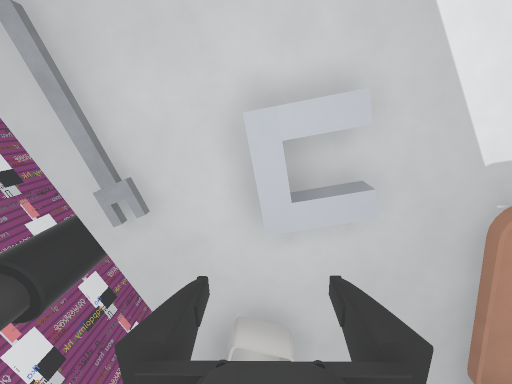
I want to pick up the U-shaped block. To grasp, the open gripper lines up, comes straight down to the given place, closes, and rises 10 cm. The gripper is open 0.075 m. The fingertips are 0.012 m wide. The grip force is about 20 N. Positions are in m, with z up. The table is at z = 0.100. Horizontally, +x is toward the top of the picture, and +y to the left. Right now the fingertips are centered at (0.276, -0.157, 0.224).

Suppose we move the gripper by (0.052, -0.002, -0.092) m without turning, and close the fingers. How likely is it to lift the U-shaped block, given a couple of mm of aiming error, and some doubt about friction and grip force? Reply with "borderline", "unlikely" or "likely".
borderline

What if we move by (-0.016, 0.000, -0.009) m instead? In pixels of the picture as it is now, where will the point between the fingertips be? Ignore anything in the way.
(267, 296)

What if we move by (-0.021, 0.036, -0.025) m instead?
(219, 286)
